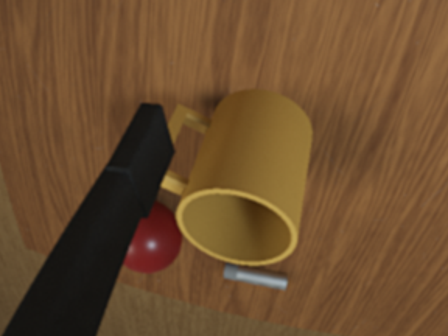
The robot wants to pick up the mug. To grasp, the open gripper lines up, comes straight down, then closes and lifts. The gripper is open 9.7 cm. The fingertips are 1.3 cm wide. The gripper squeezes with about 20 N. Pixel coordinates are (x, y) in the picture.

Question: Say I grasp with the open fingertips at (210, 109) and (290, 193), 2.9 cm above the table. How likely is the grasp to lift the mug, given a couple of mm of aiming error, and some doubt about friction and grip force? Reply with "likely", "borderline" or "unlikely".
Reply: likely
